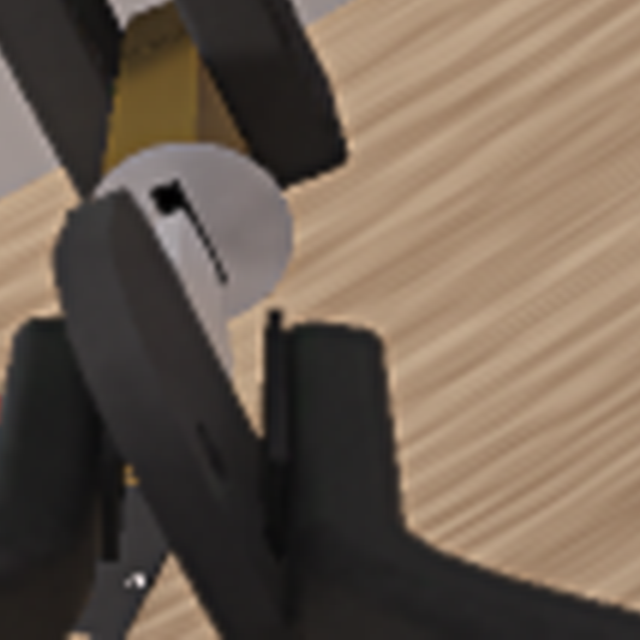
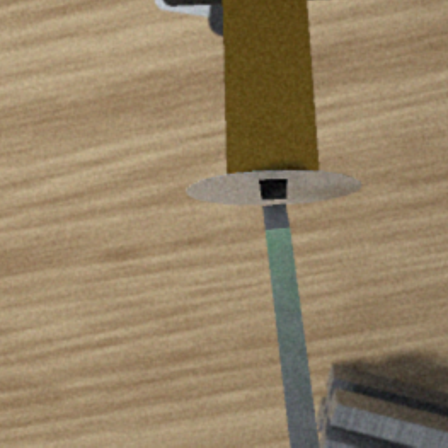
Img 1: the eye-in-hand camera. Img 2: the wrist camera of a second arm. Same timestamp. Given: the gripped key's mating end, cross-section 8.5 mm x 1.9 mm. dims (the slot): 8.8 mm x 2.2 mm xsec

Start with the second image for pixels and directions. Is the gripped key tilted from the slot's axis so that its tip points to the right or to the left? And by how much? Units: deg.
Left, 4.3°
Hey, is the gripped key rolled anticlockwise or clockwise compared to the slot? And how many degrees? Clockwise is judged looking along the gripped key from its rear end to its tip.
Anticlockwise, 0.4°
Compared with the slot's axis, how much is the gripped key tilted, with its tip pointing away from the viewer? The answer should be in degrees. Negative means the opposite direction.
9.9
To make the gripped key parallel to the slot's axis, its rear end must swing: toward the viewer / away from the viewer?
Away
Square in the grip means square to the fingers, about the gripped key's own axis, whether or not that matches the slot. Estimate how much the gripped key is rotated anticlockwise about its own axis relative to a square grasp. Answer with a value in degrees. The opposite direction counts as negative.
25.9
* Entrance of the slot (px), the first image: [188, 236]
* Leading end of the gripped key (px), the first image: [195, 259]
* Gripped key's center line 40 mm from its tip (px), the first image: [186, 439]
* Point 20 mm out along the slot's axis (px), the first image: [184, 363]
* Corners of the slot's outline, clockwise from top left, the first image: [147, 189], [177, 178], [229, 281], [199, 292]
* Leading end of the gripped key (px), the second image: [274, 209]
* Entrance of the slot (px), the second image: [273, 189]
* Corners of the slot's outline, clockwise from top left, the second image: [258, 178], [287, 177], [286, 198], [261, 199]
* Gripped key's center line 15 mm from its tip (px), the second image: [299, 409]
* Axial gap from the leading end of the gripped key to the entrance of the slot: 1.5 mm
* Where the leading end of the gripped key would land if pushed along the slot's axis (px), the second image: [273, 192]
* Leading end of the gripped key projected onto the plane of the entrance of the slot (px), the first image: [196, 251]
